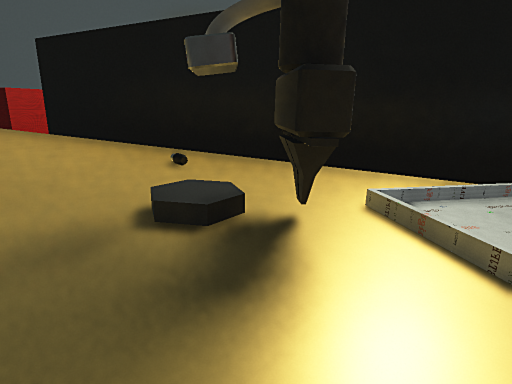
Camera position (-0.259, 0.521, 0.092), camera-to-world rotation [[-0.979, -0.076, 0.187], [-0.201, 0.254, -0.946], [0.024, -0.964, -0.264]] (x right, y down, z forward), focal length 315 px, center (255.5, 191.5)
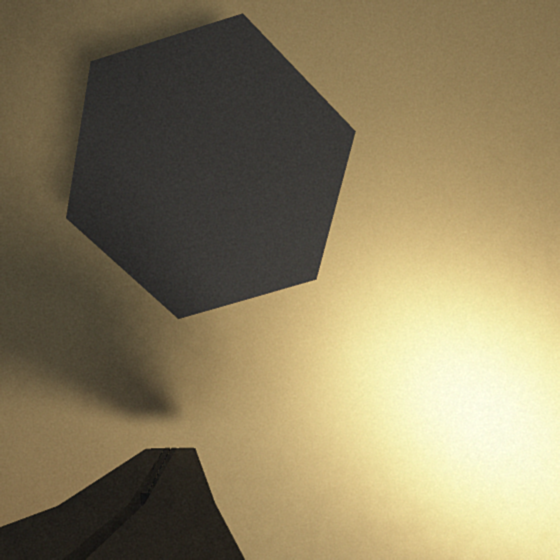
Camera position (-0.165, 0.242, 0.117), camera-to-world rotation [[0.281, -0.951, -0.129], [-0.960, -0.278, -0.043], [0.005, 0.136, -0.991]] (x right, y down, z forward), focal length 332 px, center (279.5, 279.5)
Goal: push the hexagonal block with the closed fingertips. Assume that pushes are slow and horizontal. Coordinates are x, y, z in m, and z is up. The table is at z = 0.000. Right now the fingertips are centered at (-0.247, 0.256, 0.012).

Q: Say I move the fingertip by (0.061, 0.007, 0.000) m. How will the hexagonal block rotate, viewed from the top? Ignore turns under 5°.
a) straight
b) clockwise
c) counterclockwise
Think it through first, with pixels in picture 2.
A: The push goes from (171, 452) to (197, 277).
In picture 2, it goes mostly up.
The center of mass is at (214, 180).
The push's line passes through the center of mass.
Pushing up, through the center of mass, slides it with almost no turn.
Answer: a
